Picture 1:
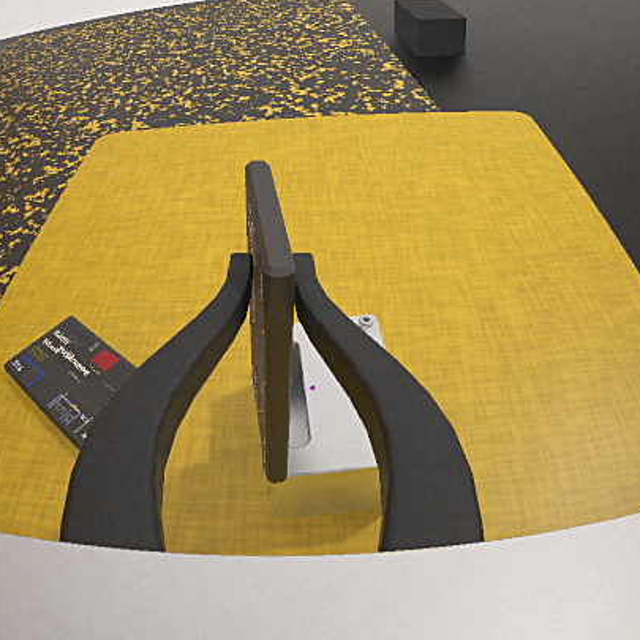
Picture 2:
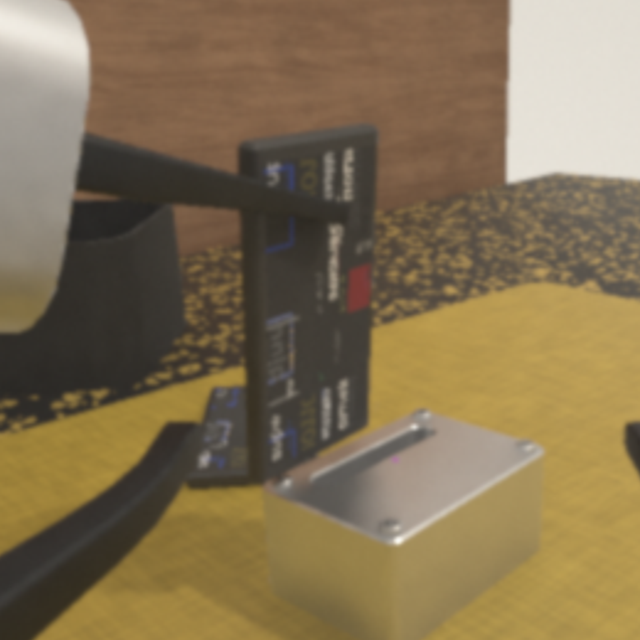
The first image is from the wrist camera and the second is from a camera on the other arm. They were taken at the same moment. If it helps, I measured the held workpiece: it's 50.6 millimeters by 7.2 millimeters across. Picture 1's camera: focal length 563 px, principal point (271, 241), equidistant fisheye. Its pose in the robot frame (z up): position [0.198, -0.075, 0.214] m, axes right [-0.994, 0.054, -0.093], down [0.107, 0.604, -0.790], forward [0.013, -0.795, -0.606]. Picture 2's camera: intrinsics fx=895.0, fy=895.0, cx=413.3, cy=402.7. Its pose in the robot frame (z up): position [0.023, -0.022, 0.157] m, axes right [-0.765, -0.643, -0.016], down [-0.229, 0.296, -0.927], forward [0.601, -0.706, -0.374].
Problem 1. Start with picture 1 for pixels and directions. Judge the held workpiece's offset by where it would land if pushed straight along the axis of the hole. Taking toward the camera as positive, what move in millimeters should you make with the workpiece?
-17.9 mm
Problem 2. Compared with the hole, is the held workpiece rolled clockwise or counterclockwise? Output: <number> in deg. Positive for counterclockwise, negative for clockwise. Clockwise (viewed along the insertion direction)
4
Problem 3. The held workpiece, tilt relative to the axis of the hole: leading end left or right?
Left
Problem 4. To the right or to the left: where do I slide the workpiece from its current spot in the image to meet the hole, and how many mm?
To the right, 10.8 mm
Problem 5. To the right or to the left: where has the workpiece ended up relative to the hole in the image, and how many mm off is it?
To the left, 10.8 mm
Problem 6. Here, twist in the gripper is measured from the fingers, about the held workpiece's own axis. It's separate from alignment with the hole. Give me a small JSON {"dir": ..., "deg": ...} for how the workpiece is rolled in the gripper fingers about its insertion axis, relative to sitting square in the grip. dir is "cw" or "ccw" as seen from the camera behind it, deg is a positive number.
{"dir": "ccw", "deg": 7}
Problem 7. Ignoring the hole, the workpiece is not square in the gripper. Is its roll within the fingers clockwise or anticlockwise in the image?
Anticlockwise
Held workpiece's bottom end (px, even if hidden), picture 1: (268, 424)
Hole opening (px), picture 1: (292, 390)
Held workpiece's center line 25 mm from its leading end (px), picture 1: (268, 383)
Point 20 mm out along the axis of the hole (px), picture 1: (288, 357)
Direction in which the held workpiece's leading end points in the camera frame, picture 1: [0.00, 0.79, 0.61]
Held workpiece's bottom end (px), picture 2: (311, 452)
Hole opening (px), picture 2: (376, 453)
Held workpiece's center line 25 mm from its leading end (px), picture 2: (312, 377)
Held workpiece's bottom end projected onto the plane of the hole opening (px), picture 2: (312, 465)
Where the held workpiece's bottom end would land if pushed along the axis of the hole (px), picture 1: (269, 431)
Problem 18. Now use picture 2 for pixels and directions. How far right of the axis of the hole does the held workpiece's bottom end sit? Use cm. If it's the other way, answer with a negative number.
-2.01
